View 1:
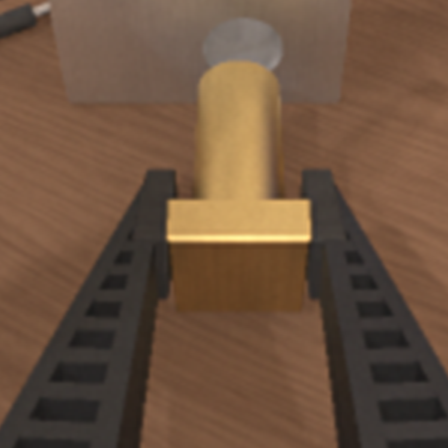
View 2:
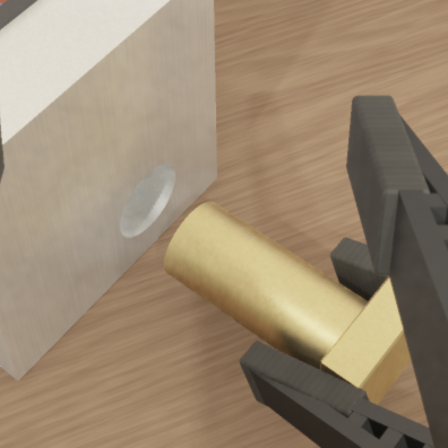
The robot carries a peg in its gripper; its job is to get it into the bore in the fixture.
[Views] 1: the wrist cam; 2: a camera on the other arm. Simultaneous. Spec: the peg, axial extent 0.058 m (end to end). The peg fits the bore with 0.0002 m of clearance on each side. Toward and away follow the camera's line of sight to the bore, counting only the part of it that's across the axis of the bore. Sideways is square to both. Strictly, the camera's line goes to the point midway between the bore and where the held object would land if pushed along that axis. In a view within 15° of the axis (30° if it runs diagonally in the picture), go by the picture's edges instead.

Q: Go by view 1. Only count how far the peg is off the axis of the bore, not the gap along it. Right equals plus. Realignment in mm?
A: 1.1 mm
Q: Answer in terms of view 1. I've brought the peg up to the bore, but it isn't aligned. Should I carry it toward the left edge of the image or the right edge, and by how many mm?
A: The right edge, 1.1 mm
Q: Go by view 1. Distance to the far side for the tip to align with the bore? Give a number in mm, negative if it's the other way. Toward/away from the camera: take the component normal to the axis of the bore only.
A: -1.6
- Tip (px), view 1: [238, 91]
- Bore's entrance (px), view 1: [243, 49]
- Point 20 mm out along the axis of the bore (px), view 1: [243, 99]
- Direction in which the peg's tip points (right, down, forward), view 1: [0.00, -0.76, 0.65]
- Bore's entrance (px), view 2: [148, 201]
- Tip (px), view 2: [191, 238]
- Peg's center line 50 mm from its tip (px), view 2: [359, 350]
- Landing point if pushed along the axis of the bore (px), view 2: [145, 207]
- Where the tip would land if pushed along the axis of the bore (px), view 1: [238, 54]
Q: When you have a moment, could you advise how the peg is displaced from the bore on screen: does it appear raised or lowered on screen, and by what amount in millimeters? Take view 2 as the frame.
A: Lowered, 1.7 mm
